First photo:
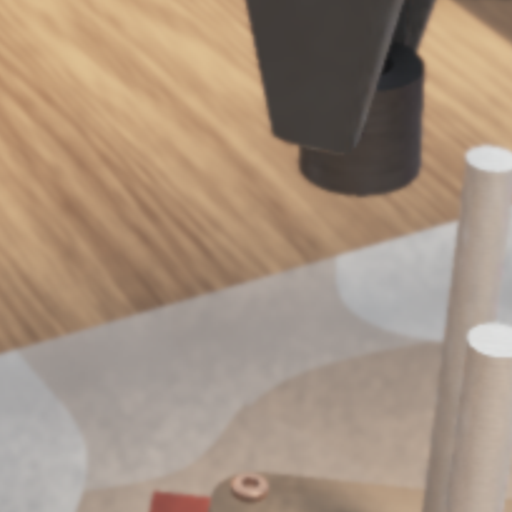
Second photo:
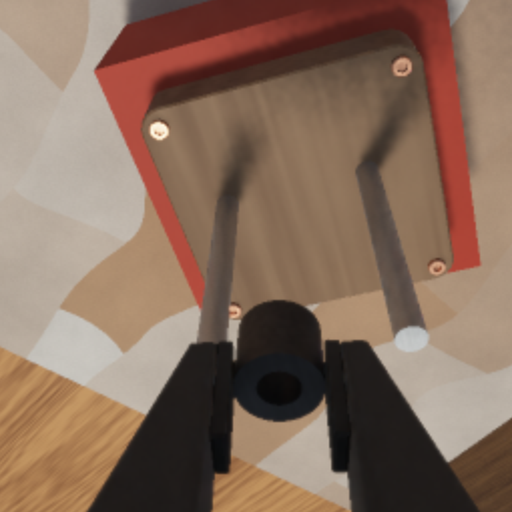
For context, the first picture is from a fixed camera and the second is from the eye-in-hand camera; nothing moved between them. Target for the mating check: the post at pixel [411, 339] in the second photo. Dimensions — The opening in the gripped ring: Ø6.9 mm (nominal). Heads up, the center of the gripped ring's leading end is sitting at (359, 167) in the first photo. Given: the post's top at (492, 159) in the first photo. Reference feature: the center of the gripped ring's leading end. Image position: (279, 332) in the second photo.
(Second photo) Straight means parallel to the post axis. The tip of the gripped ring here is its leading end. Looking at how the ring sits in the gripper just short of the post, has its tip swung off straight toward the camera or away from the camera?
Its tip has swung 3° away from the camera.
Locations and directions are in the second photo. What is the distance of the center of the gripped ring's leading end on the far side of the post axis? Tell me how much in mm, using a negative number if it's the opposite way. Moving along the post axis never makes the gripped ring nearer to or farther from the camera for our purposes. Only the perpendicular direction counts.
-14
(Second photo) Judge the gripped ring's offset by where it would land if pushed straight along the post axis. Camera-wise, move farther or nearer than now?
Farther
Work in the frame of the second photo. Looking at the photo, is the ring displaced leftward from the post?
Yes
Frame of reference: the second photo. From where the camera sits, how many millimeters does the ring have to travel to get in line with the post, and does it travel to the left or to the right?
23 mm, to the right
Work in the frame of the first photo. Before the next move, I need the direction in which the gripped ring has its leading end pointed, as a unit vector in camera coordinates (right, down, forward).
[0.02, 0.88, 0.47]
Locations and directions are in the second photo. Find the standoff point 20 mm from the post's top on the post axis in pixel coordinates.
(434, 427)
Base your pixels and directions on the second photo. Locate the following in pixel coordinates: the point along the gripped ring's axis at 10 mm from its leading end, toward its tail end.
(279, 374)
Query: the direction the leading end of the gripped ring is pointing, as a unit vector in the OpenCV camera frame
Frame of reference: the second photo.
[0.01, -0.49, 0.87]
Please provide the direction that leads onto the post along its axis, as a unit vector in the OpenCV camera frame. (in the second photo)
[0.00, -0.54, 0.84]
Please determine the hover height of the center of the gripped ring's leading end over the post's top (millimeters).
9 mm
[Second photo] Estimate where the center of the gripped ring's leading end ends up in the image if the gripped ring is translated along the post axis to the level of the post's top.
(279, 298)
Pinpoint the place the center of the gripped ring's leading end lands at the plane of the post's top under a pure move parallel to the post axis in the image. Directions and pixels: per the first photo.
(352, 234)
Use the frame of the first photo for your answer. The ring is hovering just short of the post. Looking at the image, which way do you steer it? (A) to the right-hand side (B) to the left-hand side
A
